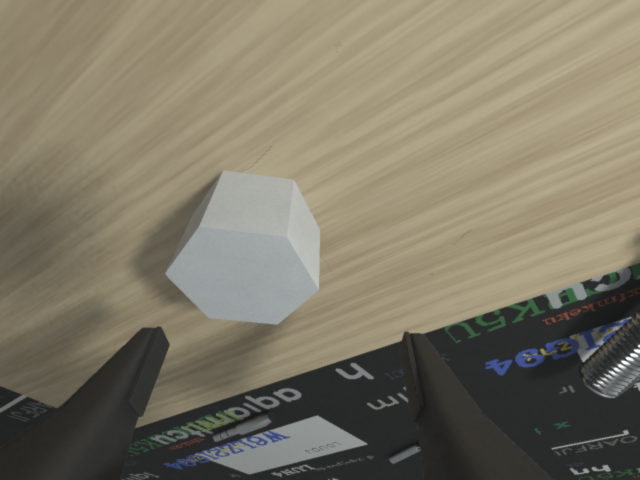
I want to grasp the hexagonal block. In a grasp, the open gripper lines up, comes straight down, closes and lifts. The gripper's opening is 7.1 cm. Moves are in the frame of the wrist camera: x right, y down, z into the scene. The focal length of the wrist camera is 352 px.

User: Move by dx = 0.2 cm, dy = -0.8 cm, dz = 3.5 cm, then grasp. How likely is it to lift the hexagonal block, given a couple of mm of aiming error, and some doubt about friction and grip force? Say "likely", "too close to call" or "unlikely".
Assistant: unlikely
